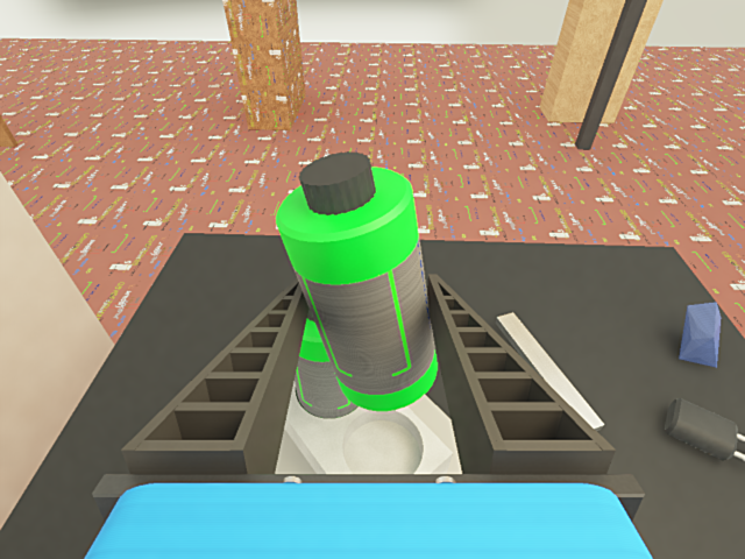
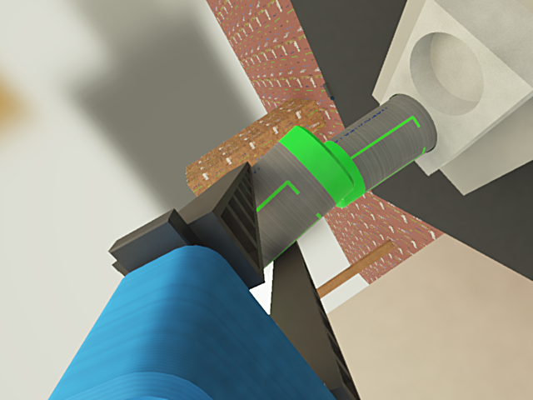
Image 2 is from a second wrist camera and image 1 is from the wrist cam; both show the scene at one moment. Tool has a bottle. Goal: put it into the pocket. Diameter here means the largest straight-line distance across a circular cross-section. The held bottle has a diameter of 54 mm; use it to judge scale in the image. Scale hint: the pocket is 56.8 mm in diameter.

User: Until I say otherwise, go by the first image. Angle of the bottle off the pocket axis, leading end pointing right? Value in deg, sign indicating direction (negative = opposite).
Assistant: 11

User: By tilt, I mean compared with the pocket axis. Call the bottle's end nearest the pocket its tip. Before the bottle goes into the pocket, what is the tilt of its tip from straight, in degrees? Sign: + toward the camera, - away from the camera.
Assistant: +3°

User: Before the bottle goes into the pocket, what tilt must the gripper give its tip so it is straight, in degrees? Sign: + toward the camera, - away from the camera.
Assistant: -3°
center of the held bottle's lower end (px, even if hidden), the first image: [387, 370]
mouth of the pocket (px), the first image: [382, 444]
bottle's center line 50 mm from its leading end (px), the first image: [369, 303]
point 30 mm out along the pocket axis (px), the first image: [384, 423]
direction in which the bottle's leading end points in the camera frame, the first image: [0.19, 0.75, 0.63]
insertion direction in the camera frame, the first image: [0.00, 0.73, 0.69]
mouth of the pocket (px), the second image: [442, 76]
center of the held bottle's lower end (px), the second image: [325, 156]
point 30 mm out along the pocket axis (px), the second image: [404, 102]
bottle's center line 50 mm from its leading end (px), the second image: [267, 209]
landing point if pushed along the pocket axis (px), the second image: [445, 76]
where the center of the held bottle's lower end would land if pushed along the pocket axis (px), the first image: [383, 448]

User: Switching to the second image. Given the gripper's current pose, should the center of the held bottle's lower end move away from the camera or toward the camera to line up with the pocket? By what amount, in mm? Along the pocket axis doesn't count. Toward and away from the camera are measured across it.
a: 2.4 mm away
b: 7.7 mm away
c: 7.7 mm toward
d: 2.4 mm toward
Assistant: a

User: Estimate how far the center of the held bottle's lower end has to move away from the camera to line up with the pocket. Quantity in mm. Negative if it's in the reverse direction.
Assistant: 2.4
